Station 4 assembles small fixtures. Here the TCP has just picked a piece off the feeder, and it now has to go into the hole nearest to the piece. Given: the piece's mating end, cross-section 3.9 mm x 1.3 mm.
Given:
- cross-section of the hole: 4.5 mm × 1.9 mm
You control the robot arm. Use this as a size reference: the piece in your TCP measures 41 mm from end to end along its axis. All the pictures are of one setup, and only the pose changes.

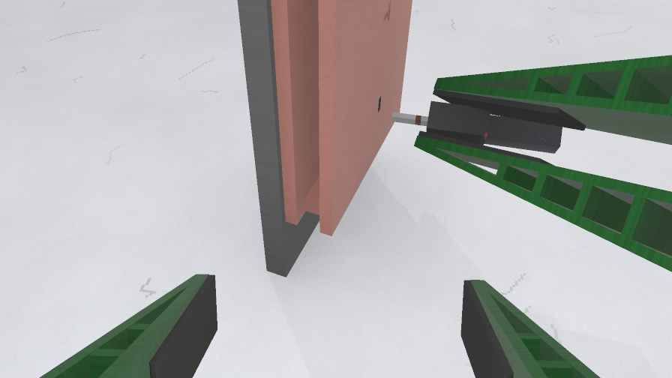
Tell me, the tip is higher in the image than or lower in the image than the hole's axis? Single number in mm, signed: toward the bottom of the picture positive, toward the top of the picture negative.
+2

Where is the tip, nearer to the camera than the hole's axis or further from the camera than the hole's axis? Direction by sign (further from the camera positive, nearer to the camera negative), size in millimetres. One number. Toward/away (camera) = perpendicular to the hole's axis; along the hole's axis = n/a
+3

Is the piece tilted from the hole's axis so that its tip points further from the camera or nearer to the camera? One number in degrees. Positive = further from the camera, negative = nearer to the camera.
-7

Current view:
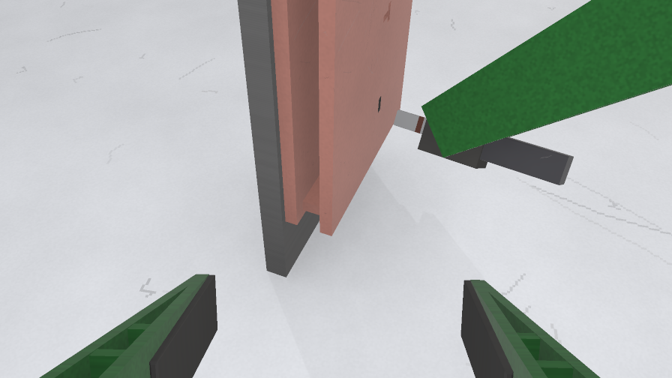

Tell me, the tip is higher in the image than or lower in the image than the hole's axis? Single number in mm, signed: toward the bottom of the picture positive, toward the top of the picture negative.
+2

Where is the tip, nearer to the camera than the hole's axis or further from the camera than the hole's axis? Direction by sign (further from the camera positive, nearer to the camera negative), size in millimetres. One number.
-6

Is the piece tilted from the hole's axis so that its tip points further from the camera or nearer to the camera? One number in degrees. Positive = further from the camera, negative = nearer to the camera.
+15

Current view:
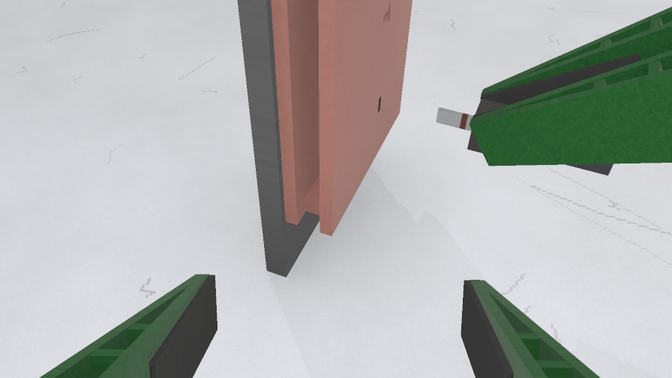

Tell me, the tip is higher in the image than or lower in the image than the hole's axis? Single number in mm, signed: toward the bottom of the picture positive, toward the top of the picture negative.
-1

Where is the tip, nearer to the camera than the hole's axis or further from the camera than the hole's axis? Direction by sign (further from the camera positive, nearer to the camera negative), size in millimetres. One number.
-1

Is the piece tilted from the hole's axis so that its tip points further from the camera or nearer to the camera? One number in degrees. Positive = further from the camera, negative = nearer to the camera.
0

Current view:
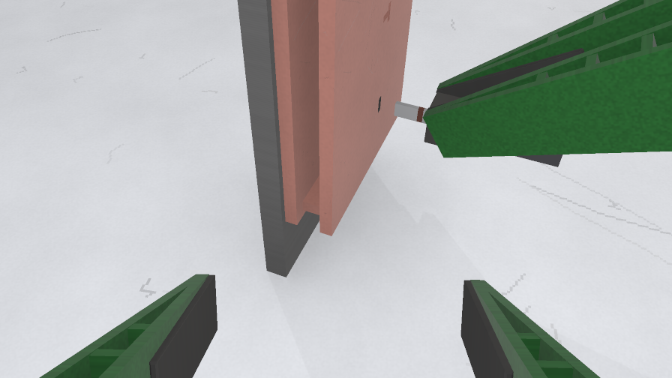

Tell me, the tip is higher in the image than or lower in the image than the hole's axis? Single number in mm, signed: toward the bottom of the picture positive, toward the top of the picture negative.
0

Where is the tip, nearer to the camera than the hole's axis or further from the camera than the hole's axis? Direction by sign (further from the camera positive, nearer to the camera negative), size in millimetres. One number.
0

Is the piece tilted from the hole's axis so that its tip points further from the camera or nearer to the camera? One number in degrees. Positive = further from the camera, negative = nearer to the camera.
0

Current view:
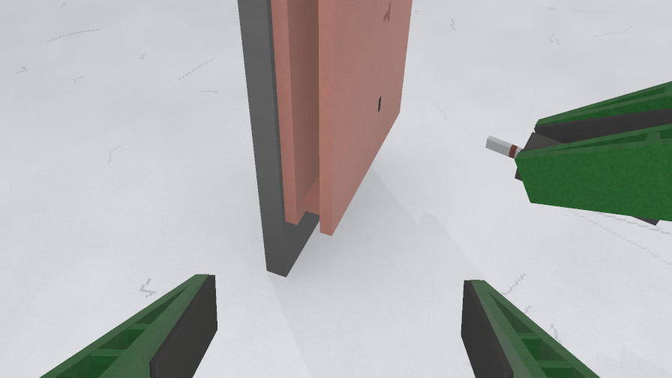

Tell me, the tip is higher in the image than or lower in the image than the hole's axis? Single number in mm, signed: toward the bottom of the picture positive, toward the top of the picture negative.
+2

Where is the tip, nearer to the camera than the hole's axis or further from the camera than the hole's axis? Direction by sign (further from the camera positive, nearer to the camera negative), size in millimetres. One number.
+2

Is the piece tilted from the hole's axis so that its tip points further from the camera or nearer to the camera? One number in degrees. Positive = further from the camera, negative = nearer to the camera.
+7

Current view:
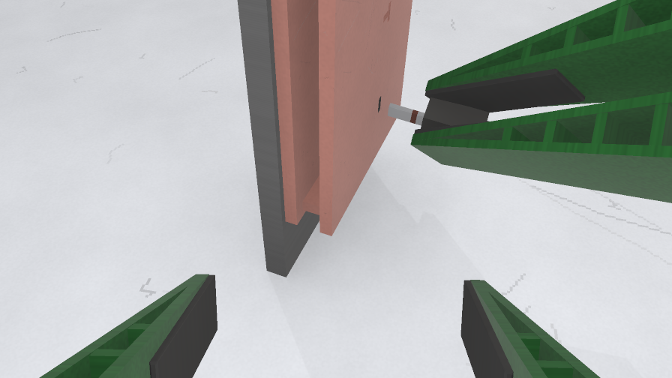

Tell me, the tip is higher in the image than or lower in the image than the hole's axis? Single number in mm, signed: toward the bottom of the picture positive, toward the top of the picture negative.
+1

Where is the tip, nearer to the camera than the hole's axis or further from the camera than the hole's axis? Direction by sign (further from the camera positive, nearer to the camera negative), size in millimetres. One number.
-1

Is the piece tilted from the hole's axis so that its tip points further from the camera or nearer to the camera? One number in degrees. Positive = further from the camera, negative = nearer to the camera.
-6

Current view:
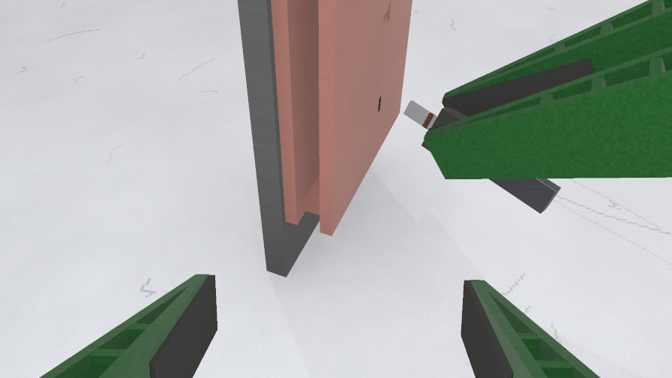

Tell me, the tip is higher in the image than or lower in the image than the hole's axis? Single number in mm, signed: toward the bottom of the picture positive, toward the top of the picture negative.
-1

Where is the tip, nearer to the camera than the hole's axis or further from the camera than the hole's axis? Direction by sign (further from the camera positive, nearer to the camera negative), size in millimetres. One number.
+1

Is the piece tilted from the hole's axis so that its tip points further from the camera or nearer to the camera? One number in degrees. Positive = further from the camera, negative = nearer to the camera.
+11

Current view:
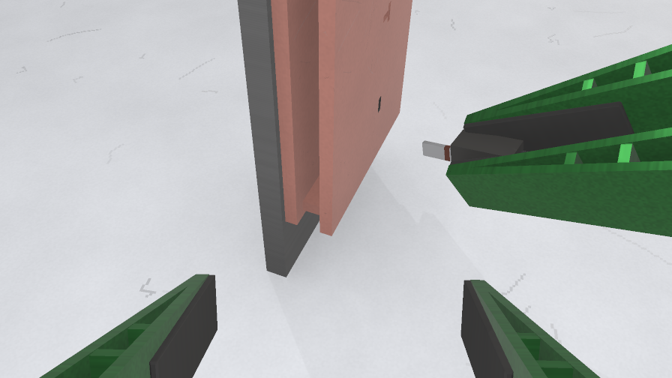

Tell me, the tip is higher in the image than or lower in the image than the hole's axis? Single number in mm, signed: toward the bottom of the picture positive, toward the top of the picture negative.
+8

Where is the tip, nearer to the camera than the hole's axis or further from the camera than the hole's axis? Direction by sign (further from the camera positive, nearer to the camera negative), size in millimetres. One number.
-1

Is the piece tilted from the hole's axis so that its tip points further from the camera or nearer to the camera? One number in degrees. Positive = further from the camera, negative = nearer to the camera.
+17
